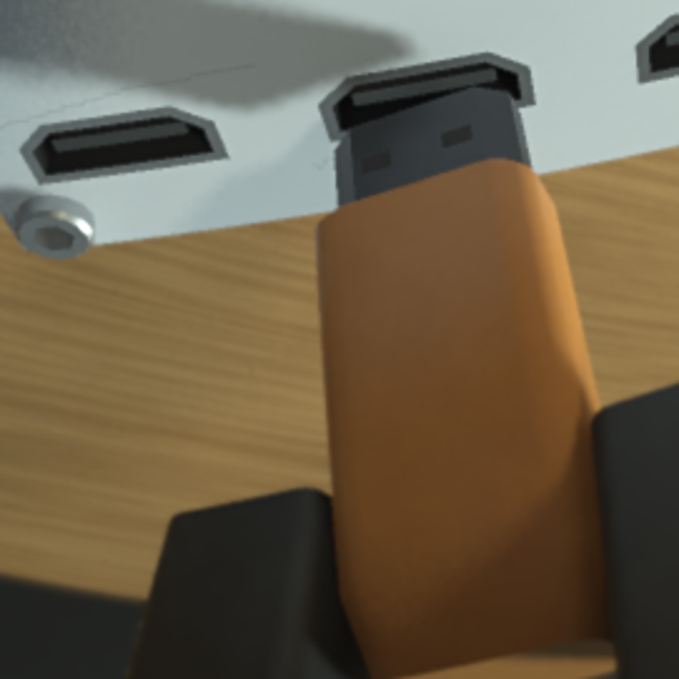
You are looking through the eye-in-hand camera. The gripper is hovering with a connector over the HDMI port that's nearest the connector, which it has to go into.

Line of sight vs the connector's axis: 49 degrees
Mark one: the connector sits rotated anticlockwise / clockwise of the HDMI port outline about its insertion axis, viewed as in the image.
anticlockwise
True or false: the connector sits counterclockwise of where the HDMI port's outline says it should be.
True.
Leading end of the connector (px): (422, 123)
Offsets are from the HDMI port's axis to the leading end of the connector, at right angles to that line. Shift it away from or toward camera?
Away
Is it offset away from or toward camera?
Toward
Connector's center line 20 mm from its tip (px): (453, 352)
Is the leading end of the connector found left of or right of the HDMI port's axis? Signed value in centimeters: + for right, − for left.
-0.05
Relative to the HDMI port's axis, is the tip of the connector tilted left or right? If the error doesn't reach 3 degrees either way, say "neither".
neither
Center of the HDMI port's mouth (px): (425, 95)
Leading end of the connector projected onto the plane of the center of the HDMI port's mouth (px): (417, 86)
